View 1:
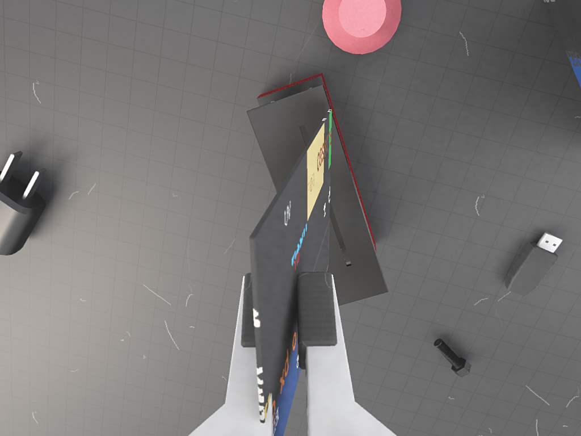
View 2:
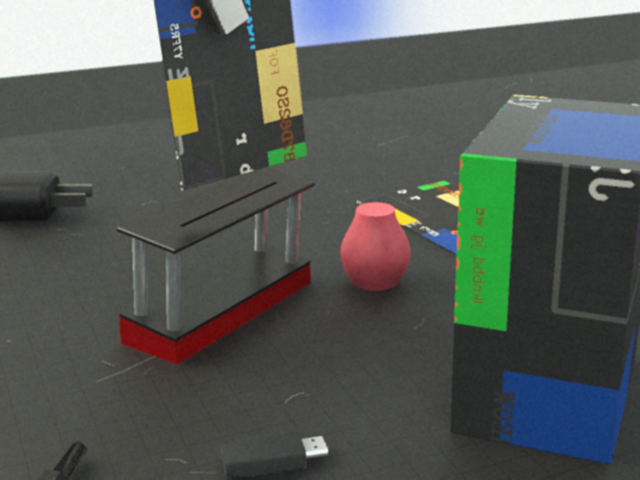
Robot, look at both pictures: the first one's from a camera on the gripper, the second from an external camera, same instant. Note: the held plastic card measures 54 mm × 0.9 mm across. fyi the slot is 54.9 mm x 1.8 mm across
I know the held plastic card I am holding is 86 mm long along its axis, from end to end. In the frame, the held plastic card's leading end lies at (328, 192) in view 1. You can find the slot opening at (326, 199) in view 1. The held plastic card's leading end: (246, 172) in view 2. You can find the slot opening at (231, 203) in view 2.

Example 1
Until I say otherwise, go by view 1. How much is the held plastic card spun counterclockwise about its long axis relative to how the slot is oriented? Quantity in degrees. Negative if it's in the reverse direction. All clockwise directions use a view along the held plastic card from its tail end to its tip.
-19
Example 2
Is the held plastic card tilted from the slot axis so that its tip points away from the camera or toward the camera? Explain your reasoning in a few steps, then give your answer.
Tip at (328, 192)
50 mm back along its center line: (300, 271)
If it were straight, that would be at (337, 260)
The difference has a component of 8.2 px away from the camera
At about 3.9 px/mm, that's 8.2 / 3.9 = 2.1 mm
Its tail end leans asin(2.1 / 50) = 2° that way, so its tip points toward the camera
Answer: toward
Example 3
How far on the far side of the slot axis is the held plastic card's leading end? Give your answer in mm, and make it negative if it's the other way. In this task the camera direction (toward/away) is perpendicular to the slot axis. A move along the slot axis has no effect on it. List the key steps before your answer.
View 1: tip at (328, 192), slot at (326, 199)
View 2: tip at (246, 172), slot at (231, 203)
Let g be the gap along the axis, d the offset away from view 1's camera, and s the offset to the right in view 1
s ≈ 1.0 mm
In view 1 it looks -2.2 mm out along the axis: 0.33 g + 0.95 d - 0.01 s = -2.2
In view 2 it looks 11.4 mm out along the axis: 0.92 g - 0.25 d - 0.31 s = 11.4
Solving: g = 11.1 mm, d = -6.1 mm
Answer: -6.1
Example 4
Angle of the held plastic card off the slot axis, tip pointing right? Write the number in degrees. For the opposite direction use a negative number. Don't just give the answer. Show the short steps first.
Tip at (328, 192)
50 mm back along its center line: (300, 271)
If it were straight, that would be at (337, 260)
The difference has a component of 38.4 px left
At about 4.35 px/mm, that's 38.4 / 4.35 = 8.8 mm
Its tail end leans asin(8.8 / 50) = 10° that way, so its tip points right
Answer: 10
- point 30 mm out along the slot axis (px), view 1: (330, 232)
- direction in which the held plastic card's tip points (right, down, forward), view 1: [0.20, -0.41, 0.89]
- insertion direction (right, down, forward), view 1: [0.04, -0.36, 0.93]
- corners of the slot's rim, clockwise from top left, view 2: (180, 225), (274, 182), (277, 183), (184, 226)
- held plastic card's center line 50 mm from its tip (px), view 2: (229, 36)
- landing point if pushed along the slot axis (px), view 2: (245, 200)
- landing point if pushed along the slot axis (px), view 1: (327, 182)
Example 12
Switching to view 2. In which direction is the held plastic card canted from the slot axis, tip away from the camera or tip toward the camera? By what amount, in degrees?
toward, 6°
